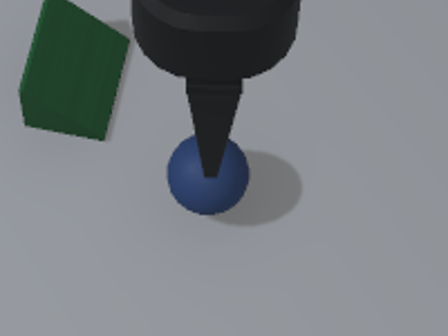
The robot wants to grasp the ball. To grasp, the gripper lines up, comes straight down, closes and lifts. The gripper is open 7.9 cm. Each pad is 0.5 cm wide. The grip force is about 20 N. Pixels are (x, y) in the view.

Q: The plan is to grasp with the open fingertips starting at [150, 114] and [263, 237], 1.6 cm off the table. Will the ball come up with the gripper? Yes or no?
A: Yes
